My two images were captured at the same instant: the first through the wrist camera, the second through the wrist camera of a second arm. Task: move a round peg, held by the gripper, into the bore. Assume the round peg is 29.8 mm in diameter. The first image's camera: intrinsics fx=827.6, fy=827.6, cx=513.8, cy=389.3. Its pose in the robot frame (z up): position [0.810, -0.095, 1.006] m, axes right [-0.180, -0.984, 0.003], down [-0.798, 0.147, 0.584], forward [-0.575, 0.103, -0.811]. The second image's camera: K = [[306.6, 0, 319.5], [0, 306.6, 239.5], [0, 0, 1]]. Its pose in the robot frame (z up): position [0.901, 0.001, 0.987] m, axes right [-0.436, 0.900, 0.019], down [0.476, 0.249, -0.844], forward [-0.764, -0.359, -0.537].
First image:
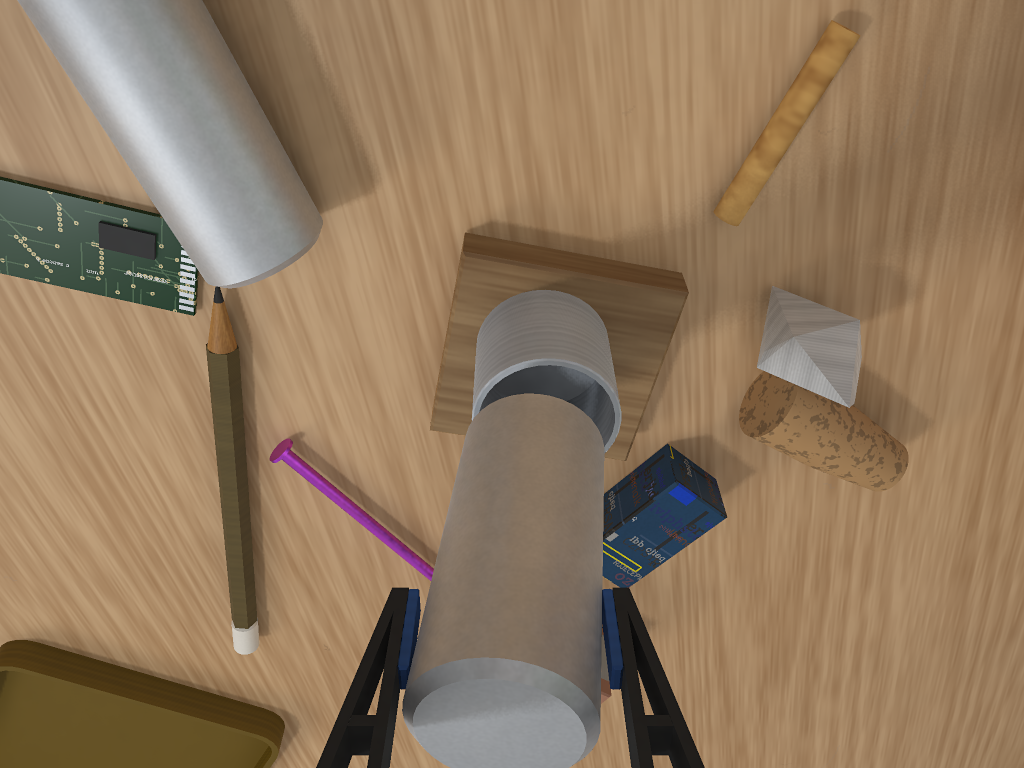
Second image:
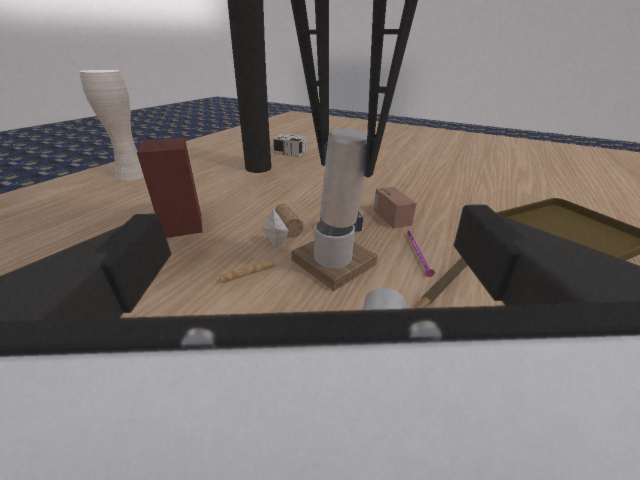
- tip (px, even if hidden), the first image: (534, 445)
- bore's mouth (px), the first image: (546, 421)
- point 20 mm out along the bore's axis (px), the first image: (550, 482)
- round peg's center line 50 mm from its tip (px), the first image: (511, 633)
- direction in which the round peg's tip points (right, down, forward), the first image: [0.10, -0.57, 0.82]
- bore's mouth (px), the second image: (334, 226)
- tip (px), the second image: (337, 218)
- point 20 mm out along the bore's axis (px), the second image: (335, 204)
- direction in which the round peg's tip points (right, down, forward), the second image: [-0.09, 0.80, 0.59]
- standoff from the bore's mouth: 8.3 mm
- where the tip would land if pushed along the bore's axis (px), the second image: (337, 227)
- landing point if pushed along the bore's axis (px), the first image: (534, 421)

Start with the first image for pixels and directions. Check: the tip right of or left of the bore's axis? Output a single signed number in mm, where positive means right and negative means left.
-2.8

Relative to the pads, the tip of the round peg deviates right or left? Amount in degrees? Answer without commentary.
right, 6°

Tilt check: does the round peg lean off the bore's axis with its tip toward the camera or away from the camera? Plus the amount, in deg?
away, 1°

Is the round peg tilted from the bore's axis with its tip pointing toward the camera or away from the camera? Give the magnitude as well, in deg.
away, 1°

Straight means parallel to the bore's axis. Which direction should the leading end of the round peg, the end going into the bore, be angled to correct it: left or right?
left

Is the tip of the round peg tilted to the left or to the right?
The tip is tilted to the right.

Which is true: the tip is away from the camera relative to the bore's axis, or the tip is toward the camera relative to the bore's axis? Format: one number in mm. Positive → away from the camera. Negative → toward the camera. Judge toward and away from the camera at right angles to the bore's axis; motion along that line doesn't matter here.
-0.3

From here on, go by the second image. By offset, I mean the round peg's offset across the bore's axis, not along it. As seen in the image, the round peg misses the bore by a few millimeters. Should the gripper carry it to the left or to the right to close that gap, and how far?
To the left, 2.3 mm

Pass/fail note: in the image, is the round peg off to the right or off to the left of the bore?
Off to the right
